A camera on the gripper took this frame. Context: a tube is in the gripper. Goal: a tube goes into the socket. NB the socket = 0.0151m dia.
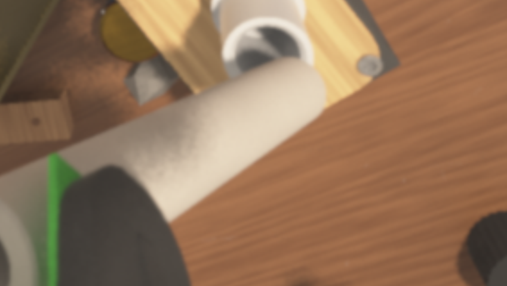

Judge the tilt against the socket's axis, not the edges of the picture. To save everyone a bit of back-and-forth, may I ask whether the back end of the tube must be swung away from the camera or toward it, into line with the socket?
Away

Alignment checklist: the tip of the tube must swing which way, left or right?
left

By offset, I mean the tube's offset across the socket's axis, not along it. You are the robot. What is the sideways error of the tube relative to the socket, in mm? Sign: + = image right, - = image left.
+3.6 mm

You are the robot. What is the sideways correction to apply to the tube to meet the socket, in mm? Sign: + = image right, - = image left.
-3.6 mm

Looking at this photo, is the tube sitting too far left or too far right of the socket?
It's sitting too far right.

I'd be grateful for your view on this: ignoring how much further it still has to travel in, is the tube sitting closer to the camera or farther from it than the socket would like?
farther

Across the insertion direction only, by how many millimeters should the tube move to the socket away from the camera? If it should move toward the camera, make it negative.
-3.7 mm

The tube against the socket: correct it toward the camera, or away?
toward the camera
